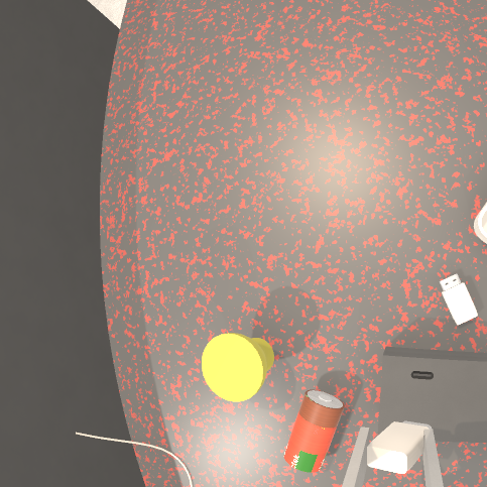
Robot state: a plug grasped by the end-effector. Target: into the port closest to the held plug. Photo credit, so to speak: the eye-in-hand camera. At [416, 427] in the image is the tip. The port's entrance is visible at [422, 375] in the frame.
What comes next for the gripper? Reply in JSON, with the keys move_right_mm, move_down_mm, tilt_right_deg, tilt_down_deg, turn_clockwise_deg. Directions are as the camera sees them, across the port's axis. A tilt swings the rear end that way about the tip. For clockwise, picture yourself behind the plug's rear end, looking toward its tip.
{"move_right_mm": 6.5, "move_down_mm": -4.8, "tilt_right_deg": 21, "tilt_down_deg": -2, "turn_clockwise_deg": 3}
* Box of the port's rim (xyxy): [411, 371, 433, 379]
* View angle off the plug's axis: 30 degrees
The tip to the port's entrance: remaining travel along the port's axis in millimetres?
Hard to tell when looking along the axis: about 66 to 95 mm. A side view would settle it.
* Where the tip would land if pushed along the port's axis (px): [413, 381]
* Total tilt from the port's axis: 21 degrees
